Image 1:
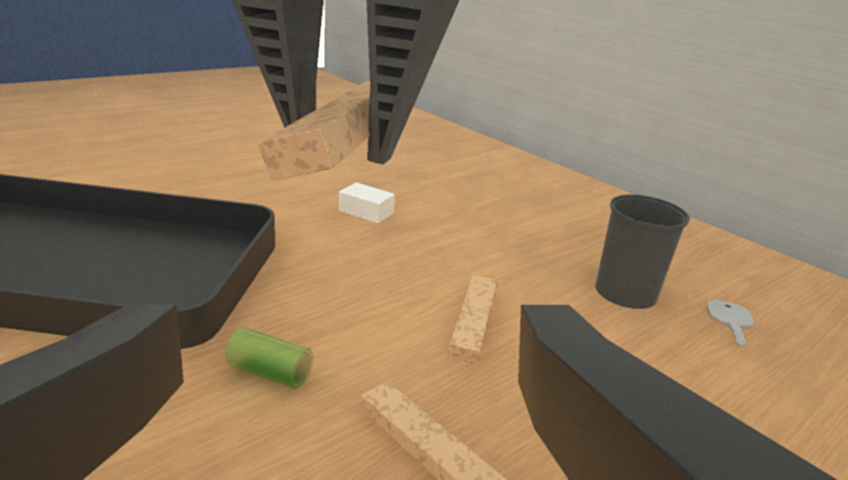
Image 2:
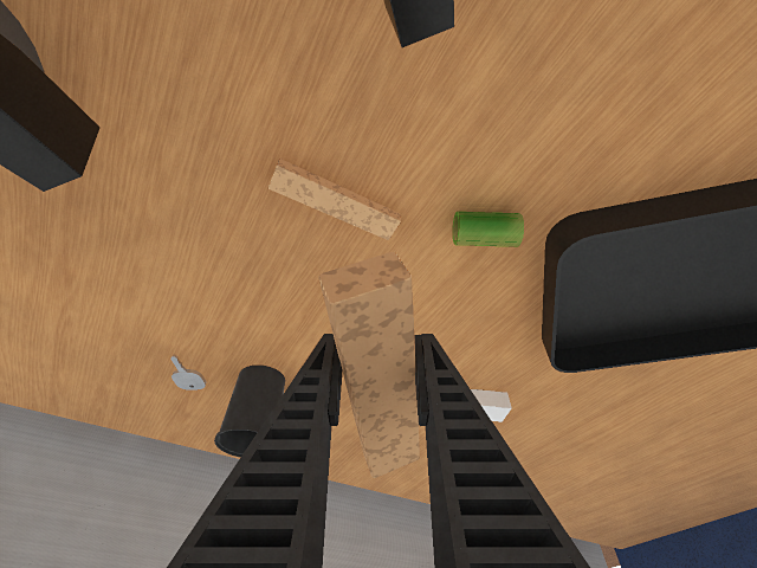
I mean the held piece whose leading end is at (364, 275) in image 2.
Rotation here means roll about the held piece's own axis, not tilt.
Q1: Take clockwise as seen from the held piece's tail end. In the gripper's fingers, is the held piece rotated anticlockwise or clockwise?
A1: Clockwise
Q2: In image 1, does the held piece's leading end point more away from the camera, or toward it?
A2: Toward
